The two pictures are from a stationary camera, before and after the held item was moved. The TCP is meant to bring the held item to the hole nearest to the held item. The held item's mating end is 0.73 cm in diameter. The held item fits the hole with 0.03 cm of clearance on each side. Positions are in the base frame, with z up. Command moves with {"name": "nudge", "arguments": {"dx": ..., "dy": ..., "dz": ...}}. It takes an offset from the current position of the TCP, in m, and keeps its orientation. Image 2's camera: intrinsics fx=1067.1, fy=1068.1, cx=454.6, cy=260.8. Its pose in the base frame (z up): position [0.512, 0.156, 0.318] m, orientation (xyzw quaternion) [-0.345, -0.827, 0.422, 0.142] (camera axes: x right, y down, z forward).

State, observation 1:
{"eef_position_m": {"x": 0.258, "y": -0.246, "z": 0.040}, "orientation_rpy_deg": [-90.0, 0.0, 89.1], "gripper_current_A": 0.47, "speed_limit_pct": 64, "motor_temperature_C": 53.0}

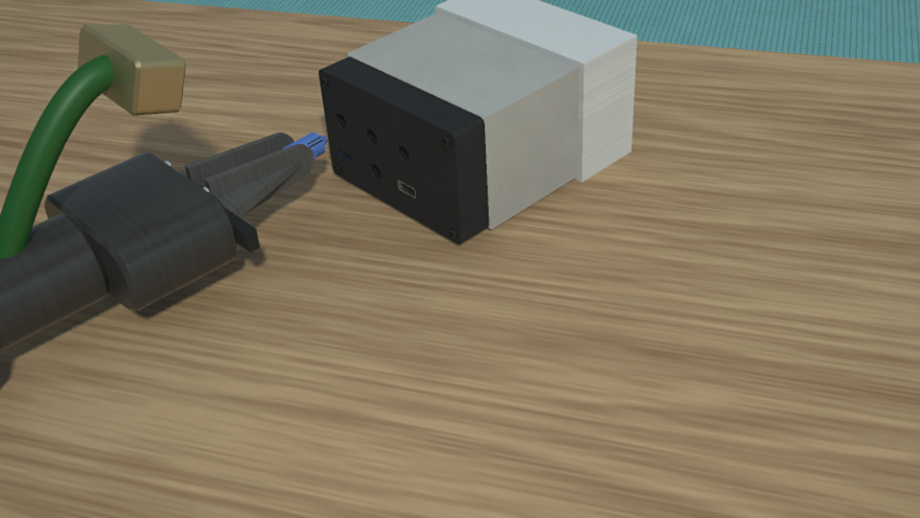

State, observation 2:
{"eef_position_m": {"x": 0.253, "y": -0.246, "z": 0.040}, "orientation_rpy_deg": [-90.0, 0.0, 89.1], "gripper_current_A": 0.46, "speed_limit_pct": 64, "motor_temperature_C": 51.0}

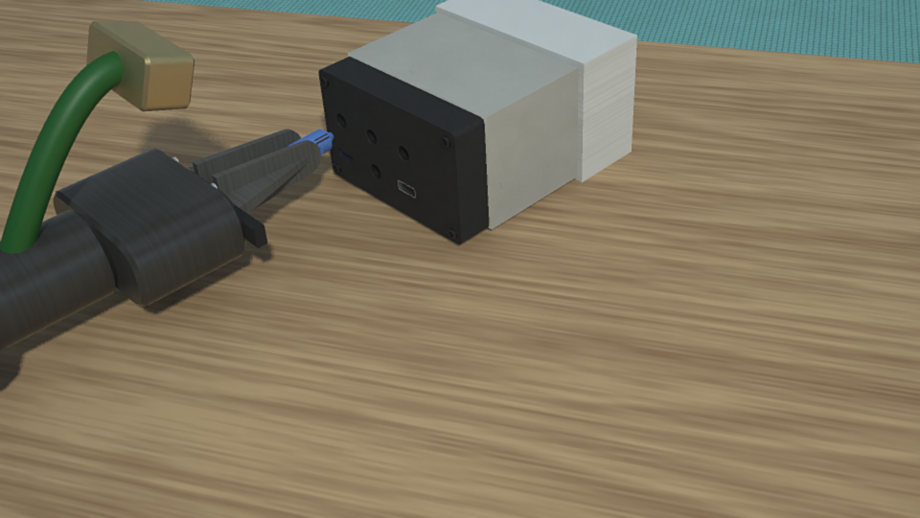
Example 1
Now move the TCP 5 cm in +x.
{"name": "nudge", "arguments": {"dx": 0.050, "dy": 0.000, "dz": 0.000}}

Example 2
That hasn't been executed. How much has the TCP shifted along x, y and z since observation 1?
{"x": -0.005, "y": 0.000, "z": 0.000}
